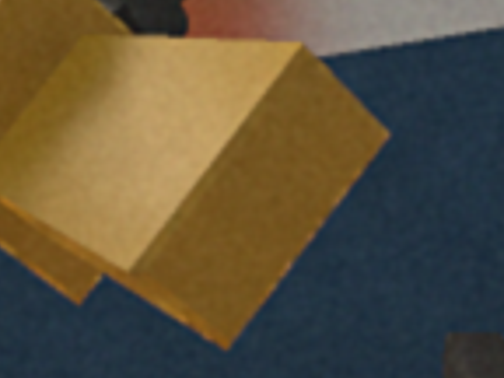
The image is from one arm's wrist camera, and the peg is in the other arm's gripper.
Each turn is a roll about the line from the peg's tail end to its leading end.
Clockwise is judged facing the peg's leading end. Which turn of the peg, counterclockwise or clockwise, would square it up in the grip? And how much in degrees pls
12° clockwise
